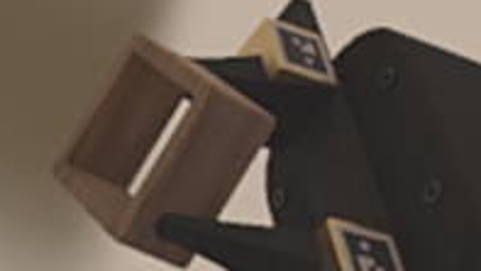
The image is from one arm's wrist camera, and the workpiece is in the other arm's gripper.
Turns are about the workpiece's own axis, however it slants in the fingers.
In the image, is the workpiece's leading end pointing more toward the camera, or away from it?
Toward
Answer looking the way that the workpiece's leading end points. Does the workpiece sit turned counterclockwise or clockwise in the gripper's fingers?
Clockwise
